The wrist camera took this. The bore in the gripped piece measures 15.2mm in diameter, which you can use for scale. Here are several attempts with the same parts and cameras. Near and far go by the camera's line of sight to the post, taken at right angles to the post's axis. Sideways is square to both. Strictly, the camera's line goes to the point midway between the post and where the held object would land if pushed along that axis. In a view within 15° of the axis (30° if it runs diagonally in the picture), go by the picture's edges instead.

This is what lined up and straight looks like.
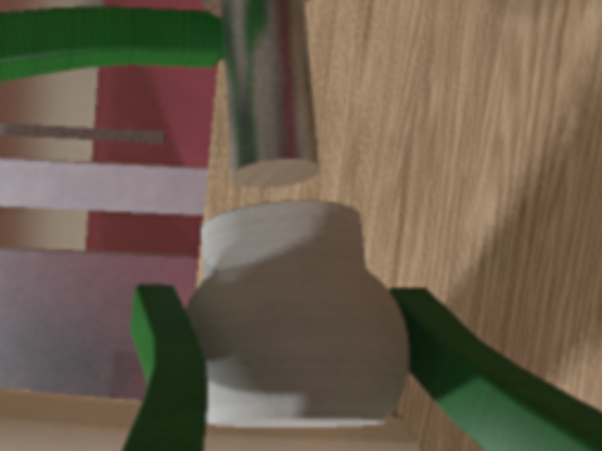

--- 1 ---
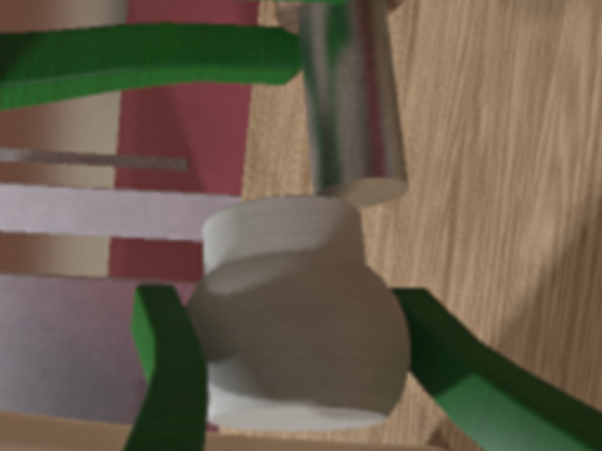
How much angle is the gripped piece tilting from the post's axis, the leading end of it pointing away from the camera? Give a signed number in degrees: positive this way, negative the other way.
3.0

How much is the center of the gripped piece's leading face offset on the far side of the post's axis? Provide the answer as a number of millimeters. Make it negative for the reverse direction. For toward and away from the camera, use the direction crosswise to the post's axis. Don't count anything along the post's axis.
1.4

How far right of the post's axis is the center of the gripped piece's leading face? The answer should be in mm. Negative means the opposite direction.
-12.7
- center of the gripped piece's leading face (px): [279, 223]
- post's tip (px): [360, 194]
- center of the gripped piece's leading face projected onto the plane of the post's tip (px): [278, 205]

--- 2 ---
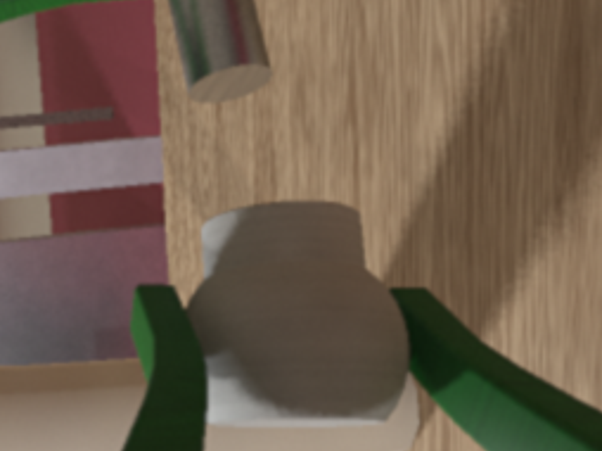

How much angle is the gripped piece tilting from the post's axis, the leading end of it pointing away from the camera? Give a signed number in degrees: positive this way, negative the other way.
3.3

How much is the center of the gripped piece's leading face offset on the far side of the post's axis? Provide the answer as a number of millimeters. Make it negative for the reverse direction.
3.0

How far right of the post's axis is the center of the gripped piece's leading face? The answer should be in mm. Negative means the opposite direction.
2.6
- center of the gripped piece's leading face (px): [278, 223]
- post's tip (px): [229, 84]
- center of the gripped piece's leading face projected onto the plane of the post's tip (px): [246, 87]

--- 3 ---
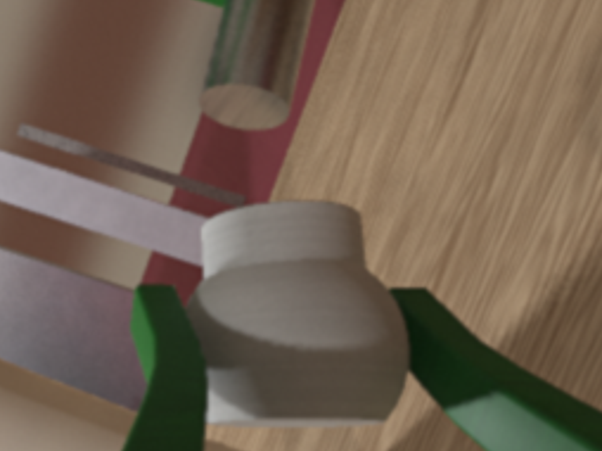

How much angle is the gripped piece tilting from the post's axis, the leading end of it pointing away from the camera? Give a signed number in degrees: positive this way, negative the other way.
-4.7

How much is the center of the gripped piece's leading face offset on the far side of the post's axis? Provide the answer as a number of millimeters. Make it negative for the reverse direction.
11.8

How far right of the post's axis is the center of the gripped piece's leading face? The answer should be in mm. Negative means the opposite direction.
9.6
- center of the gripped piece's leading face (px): [278, 223]
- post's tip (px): [243, 107]
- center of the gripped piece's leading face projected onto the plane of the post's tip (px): [295, 150]

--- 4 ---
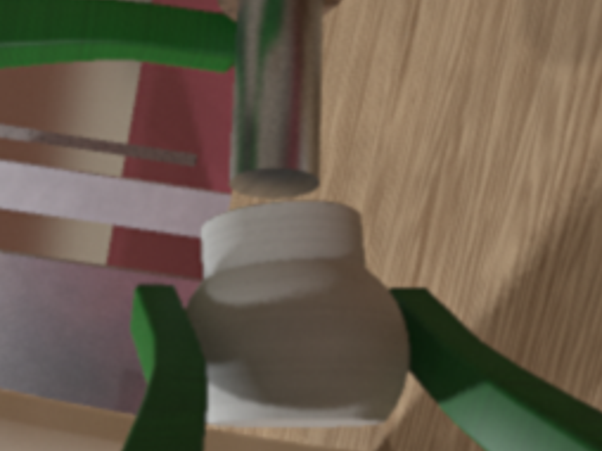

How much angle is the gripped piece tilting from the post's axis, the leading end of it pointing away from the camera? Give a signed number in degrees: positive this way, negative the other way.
-2.2

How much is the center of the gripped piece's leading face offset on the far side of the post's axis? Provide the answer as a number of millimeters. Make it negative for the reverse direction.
4.2

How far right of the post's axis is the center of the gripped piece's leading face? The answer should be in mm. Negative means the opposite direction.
1.0
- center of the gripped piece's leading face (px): [278, 223]
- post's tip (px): [274, 184]
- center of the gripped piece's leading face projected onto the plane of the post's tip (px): [279, 193]

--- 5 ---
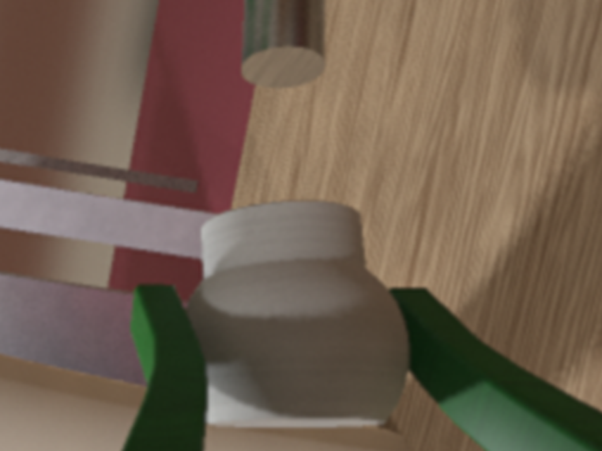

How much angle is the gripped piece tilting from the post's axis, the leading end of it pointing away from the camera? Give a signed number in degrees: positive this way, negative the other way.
-4.5

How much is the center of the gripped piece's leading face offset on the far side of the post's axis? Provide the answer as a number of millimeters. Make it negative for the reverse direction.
-1.6

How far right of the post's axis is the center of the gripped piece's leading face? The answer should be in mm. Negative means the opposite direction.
0.1
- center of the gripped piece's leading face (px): [278, 223]
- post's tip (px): [282, 68]
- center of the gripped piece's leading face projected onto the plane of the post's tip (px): [283, 63]

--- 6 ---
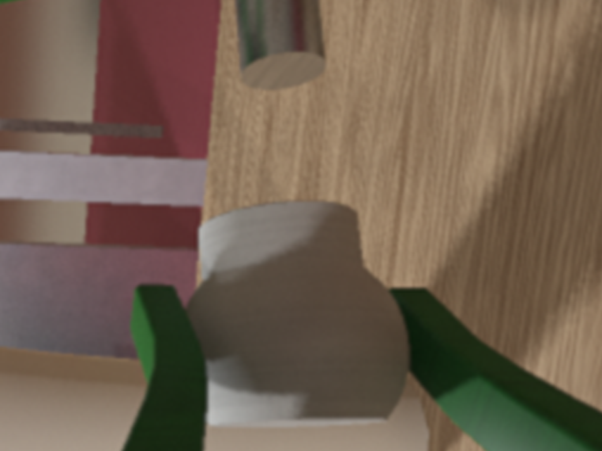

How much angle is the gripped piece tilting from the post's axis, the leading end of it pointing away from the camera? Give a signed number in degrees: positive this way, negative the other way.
-0.5

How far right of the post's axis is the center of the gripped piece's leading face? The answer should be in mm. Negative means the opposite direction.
-3.2
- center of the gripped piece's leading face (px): [275, 223]
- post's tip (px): [282, 71]
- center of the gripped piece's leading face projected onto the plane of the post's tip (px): [263, 72]
